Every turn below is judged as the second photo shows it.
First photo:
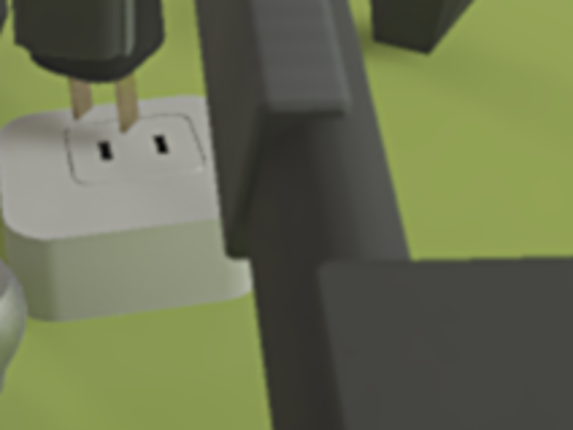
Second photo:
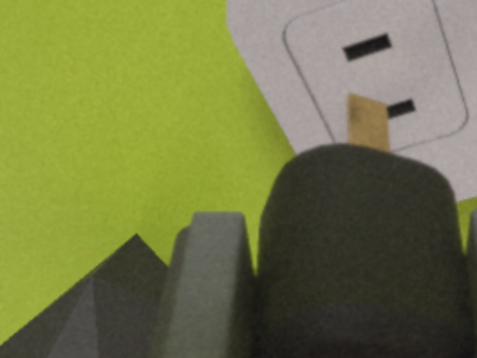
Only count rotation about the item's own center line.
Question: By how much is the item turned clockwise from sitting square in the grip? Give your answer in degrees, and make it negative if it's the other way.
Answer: +21
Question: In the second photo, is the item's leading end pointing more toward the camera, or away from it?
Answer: Away
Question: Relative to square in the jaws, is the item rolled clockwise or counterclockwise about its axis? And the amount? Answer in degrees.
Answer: Clockwise, 21 deg
